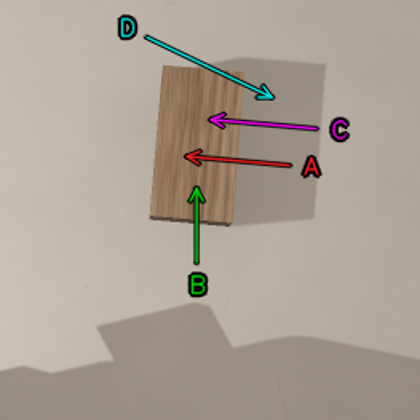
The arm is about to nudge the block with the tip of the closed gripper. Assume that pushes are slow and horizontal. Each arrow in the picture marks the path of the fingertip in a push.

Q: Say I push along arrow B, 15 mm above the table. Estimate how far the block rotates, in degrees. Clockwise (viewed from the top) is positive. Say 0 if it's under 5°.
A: 0
